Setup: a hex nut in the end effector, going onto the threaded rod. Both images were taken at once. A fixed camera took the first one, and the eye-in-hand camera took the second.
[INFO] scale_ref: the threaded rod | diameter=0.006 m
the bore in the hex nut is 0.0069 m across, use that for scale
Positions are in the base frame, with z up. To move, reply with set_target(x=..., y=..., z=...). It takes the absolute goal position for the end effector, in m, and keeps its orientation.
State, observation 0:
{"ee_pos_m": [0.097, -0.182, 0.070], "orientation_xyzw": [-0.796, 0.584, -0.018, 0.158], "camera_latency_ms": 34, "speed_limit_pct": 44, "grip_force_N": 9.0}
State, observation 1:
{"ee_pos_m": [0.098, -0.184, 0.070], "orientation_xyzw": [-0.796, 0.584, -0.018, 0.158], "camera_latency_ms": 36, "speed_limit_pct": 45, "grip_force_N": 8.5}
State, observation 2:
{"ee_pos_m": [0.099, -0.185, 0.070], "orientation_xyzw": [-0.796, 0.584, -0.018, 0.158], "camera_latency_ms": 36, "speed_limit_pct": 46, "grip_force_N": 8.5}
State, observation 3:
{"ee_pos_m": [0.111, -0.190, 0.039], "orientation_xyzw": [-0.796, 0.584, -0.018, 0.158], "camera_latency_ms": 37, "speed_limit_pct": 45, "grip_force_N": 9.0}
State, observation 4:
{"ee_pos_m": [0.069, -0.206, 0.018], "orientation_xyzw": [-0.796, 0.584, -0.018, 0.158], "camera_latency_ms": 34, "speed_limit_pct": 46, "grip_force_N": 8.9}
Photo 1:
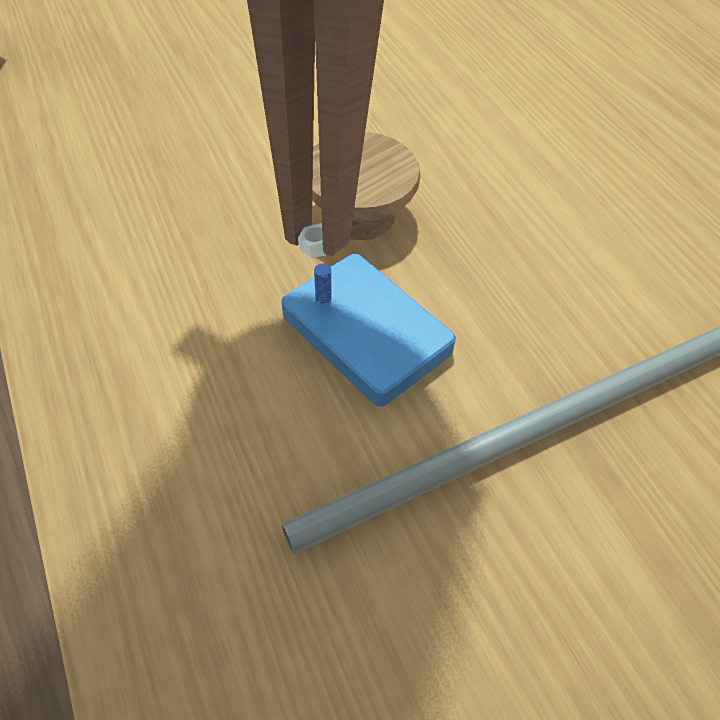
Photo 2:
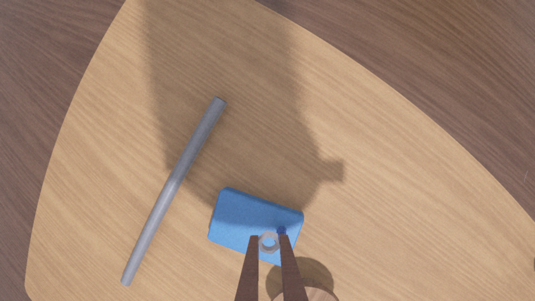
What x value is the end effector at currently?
0.069

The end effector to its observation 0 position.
set_target(x=0.097, y=-0.182, z=0.070)

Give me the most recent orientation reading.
[-0.796, 0.584, -0.018, 0.158]
